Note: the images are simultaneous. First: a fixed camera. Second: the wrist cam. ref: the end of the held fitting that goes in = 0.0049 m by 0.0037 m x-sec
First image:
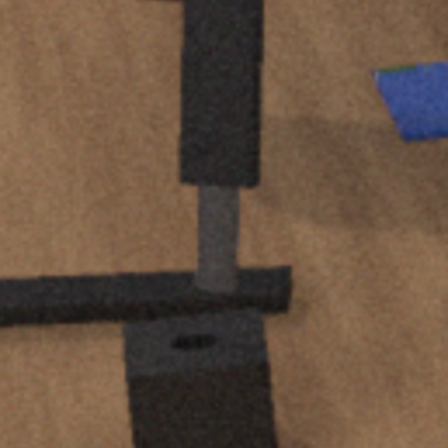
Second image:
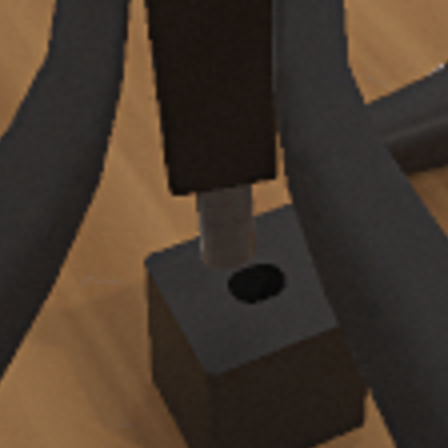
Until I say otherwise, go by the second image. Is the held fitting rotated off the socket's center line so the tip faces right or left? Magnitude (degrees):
right, 2°
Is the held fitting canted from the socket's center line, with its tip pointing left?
no
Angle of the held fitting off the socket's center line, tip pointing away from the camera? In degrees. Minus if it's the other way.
12
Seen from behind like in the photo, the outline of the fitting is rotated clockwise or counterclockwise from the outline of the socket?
clockwise
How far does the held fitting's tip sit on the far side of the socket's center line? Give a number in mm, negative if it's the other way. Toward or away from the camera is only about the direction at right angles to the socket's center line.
-2
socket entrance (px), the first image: (194, 342)
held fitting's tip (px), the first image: (217, 287)
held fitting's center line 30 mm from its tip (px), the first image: (222, 48)
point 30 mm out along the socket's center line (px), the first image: (171, 116)
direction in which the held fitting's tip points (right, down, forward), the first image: [-0.07, 0.98, 0.18]
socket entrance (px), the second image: (257, 283)
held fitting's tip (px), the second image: (228, 252)
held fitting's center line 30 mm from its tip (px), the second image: (211, 44)
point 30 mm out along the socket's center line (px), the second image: (257, 36)
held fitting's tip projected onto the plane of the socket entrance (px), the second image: (229, 302)
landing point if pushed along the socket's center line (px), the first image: (221, 335)
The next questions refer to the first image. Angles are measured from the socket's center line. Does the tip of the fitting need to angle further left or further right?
Further right
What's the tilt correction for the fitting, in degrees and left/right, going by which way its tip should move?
6° right
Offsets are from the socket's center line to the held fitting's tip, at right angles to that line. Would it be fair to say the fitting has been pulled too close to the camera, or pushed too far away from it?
pushed
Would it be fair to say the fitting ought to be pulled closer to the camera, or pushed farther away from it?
pulled
